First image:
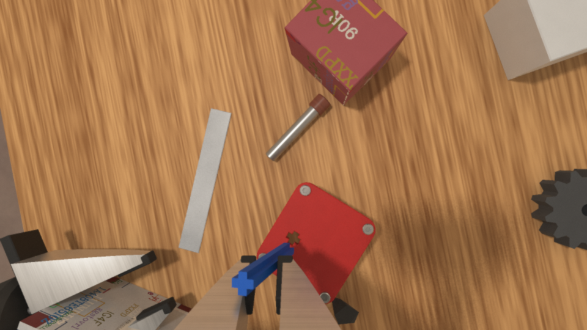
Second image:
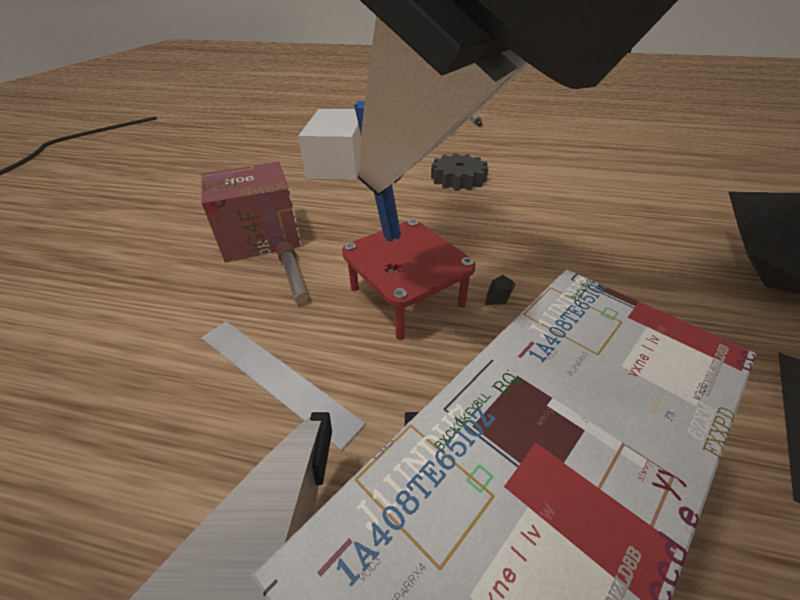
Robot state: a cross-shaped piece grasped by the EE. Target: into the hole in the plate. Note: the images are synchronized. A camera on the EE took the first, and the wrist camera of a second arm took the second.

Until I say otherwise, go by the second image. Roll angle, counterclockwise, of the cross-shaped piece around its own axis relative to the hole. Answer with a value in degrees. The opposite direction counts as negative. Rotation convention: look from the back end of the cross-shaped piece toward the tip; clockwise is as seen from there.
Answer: 31
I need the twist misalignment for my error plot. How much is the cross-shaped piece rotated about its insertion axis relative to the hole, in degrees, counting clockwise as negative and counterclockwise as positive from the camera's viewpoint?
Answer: 31°
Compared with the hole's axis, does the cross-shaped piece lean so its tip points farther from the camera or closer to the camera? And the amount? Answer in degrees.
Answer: 5° farther
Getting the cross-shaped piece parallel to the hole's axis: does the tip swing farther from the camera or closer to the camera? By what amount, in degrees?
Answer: 5° closer
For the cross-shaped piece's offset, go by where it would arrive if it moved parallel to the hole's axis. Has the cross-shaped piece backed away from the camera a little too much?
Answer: No
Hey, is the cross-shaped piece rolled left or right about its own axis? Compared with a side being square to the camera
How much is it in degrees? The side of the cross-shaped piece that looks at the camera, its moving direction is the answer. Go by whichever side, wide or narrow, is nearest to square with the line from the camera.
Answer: 31° left
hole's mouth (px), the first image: x=293, y=238
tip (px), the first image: x=286, y=250
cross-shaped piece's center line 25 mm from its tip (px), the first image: x=273, y=260
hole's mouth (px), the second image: x=392, y=268
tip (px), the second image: x=392, y=236
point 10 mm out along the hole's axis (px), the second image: x=392, y=252
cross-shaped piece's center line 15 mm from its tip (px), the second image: x=387, y=210
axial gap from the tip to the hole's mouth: 21.0 mm
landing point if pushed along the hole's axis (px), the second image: x=393, y=270
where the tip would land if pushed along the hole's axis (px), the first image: x=290, y=240
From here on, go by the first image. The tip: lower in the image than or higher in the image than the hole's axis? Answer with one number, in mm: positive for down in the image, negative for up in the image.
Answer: 1.2
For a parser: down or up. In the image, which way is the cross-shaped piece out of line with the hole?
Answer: down
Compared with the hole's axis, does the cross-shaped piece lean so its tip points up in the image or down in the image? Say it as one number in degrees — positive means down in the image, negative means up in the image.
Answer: 5
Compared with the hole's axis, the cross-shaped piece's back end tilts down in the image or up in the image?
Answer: up
